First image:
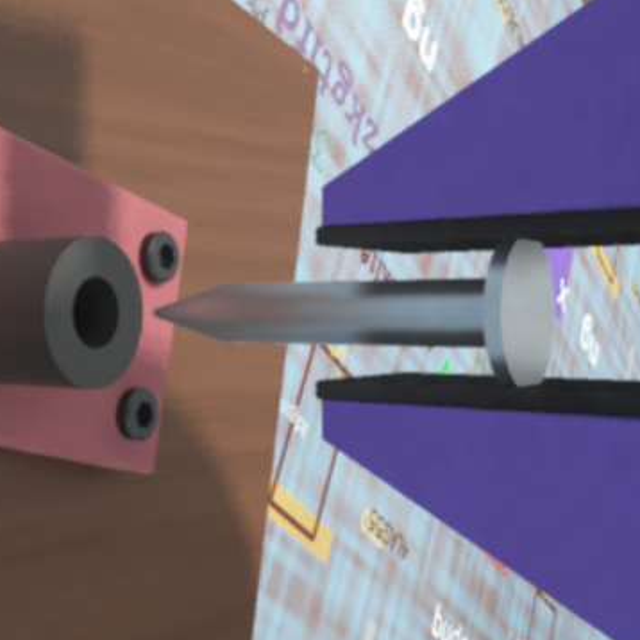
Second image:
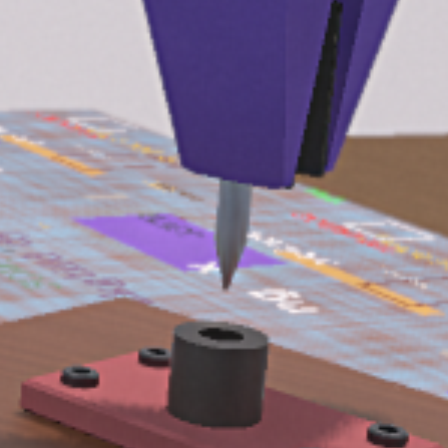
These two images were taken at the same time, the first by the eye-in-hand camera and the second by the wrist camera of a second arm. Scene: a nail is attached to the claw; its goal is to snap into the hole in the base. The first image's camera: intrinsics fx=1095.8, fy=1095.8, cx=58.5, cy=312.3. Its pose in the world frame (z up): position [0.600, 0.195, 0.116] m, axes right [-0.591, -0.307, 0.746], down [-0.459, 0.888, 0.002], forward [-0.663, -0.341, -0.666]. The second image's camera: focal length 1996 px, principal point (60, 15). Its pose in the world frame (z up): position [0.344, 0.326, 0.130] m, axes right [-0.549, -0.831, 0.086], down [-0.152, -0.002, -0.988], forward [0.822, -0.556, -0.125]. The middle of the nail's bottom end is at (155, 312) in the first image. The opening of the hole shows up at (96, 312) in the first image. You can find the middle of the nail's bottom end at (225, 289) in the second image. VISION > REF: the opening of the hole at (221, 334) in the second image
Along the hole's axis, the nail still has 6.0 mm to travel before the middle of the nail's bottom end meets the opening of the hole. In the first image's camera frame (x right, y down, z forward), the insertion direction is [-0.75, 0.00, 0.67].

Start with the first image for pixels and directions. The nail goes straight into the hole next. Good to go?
Yes. It's lined up and straight, so guide it straight in.
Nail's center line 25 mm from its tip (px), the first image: (478, 312)
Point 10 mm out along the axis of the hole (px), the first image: (198, 312)
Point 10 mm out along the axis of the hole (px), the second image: (229, 259)
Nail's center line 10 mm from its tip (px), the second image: (233, 214)
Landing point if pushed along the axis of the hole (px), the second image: (221, 334)
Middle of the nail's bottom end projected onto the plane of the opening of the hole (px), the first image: (95, 312)
